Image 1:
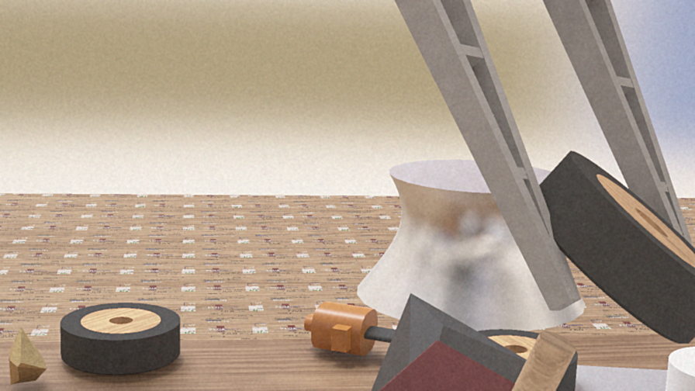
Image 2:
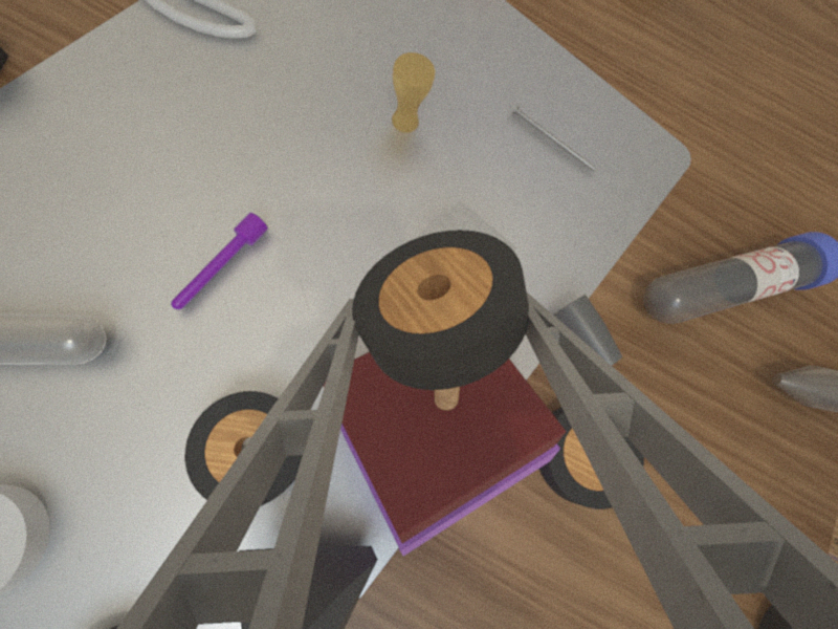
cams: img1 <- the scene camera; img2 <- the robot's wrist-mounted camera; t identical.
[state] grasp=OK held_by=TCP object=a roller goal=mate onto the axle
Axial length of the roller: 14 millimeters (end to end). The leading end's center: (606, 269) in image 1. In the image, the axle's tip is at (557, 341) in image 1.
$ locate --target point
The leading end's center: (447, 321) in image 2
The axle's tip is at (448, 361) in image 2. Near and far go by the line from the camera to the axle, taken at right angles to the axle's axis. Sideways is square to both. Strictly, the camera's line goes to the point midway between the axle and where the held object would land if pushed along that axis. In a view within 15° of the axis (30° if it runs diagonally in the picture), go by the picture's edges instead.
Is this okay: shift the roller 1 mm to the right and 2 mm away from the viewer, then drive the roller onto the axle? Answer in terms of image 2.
No. That move goes the wrong way. Tilt the roller's rear end 16° to the right and 9° toward the viewer, pivoting on its leading end. Move the roller 1 mm to the right and 2 mm toward the viewer. Then guide it straight on.
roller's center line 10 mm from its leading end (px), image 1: (637, 236)
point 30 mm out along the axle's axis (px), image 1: (615, 226)
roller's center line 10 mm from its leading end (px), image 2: (437, 297)
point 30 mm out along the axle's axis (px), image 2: (451, 310)
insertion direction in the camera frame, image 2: [0.03, 0.54, 0.84]
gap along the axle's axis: 20 mm
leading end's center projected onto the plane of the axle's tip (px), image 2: (445, 354)
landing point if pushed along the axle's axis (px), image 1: (567, 347)

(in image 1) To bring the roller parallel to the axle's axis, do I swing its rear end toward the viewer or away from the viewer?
toward
